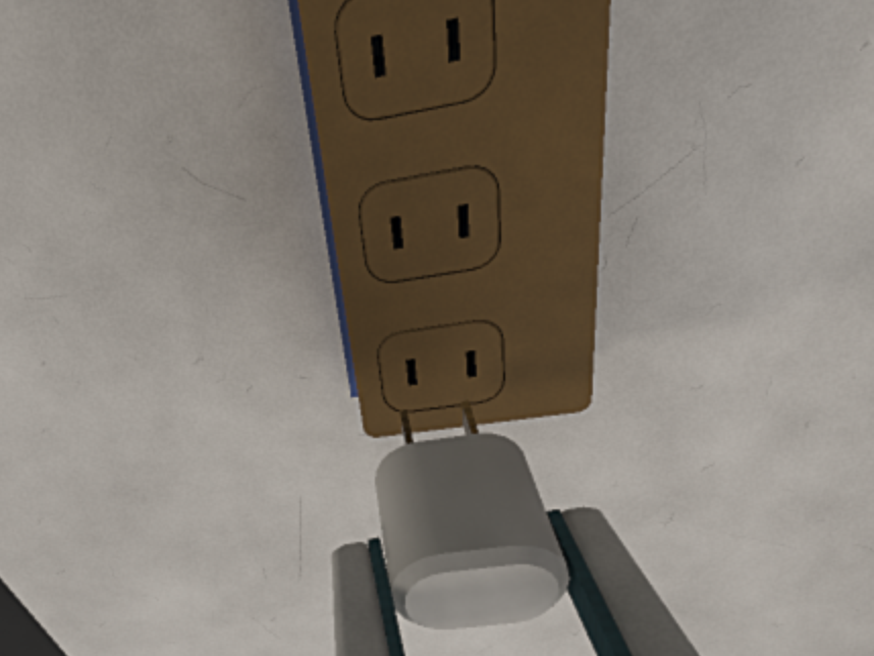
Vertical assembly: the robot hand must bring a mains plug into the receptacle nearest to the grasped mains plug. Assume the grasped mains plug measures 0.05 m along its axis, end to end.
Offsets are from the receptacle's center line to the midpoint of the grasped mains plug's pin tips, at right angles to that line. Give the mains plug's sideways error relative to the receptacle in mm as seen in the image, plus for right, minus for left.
-3.5 mm
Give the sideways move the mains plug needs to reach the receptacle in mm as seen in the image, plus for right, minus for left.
+3.5 mm
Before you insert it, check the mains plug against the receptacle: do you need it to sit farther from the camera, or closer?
Closer
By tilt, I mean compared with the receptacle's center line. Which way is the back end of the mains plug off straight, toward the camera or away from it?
Away from the camera, by 2°.
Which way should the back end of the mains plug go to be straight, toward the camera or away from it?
Toward the camera, by 2°.
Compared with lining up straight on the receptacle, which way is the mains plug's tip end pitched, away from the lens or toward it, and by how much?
Toward the lens, 2°
